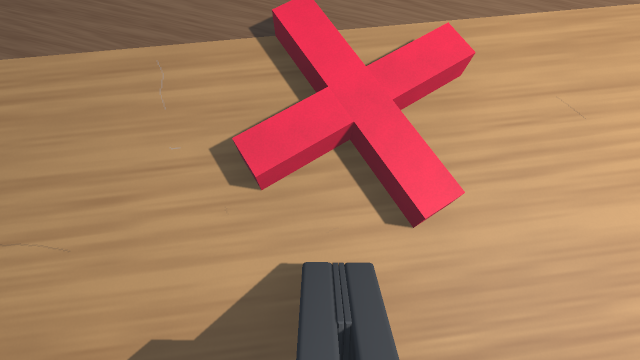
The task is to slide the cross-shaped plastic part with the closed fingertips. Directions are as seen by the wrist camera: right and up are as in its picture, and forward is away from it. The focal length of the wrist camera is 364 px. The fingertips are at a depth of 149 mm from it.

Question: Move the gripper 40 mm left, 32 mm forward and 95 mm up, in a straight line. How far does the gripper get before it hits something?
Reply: About 42 mm

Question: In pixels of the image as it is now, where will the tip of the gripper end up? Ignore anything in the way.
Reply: [254, 72]

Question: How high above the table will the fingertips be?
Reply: 9 mm
